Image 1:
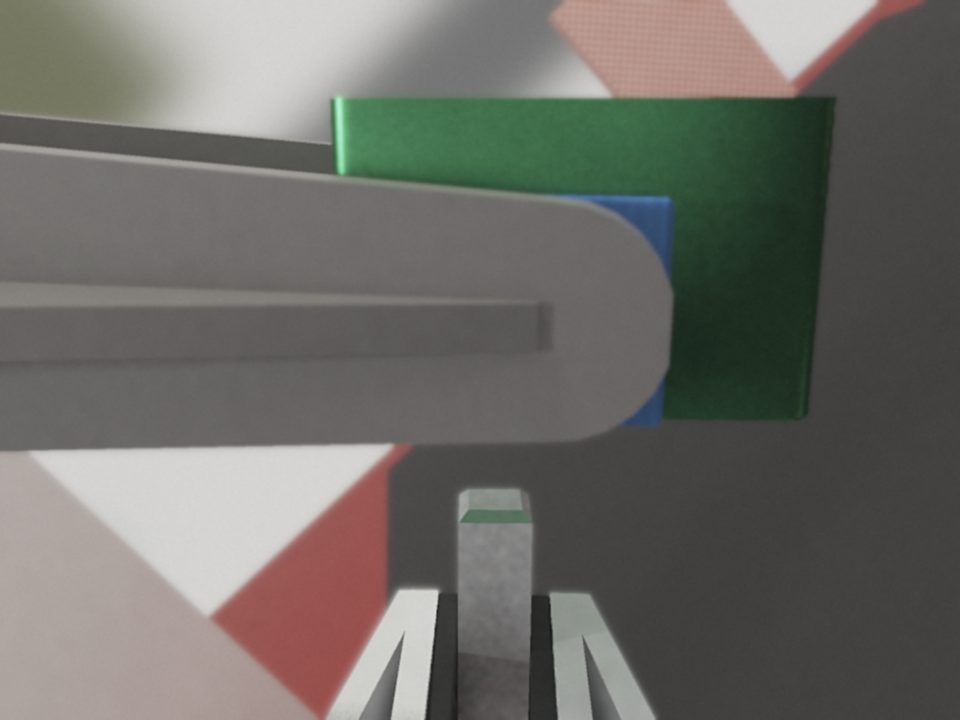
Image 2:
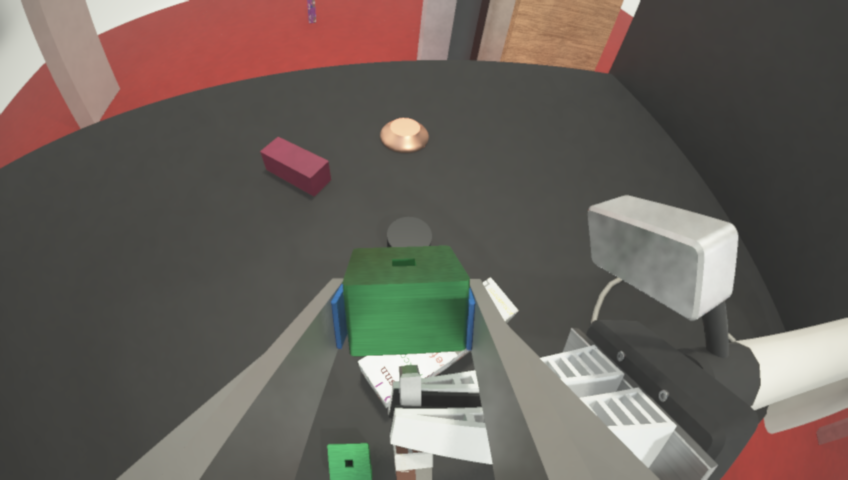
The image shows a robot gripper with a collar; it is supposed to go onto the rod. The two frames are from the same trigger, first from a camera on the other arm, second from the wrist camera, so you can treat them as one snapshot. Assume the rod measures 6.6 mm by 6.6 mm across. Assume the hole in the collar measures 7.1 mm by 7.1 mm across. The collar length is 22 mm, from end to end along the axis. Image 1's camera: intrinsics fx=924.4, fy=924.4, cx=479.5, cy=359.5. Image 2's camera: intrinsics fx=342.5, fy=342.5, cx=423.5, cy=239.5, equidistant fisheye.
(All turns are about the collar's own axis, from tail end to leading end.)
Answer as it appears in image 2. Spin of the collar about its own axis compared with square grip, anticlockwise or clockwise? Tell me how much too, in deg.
Anticlockwise, 5.9 degrees

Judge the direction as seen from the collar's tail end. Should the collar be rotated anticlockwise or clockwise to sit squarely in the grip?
Clockwise

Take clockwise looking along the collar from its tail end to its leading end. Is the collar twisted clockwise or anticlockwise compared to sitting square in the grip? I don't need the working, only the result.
Anticlockwise
